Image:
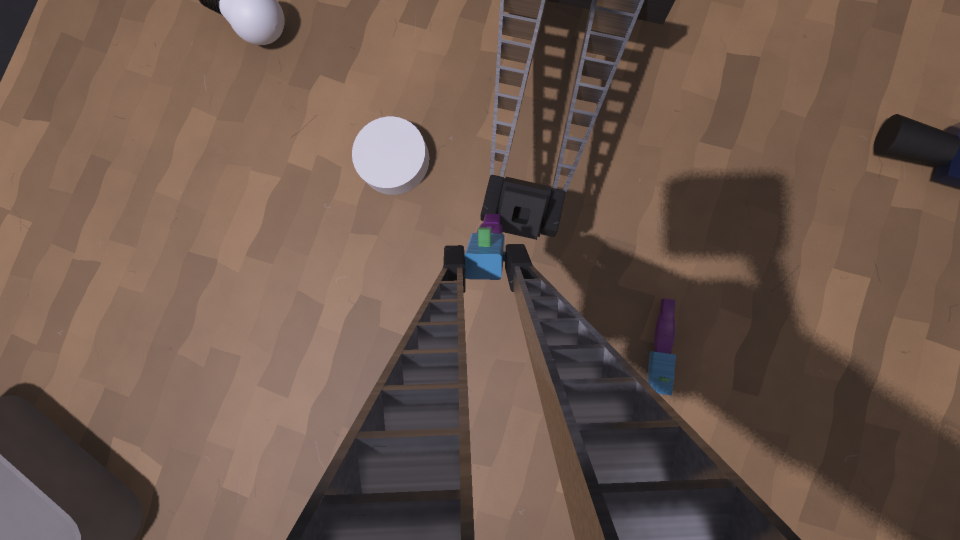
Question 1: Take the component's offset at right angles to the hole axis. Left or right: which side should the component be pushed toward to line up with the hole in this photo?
right
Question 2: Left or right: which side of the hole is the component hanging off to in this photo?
left
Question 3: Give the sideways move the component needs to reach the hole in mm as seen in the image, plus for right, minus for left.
+11.2 mm
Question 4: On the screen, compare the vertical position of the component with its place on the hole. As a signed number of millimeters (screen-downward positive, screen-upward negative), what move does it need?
-2.7 mm
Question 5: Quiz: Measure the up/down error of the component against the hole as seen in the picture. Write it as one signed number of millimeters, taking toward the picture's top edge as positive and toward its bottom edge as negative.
-2.7 mm
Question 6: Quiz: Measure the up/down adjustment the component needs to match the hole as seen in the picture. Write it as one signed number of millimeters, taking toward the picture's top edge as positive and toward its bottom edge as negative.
+2.7 mm
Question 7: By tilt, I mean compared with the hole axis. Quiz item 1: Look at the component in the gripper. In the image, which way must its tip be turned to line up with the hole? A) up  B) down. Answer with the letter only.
B
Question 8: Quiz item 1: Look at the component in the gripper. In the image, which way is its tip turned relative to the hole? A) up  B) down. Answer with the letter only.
A
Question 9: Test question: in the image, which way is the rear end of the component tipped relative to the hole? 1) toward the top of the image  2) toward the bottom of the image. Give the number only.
2
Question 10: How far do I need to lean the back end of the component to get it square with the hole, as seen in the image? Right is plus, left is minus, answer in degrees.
-2°
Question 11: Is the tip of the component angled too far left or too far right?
Too far left
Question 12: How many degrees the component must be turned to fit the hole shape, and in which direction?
12° clockwise
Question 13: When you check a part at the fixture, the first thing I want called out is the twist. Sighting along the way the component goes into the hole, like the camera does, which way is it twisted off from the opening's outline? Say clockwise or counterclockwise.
counterclockwise
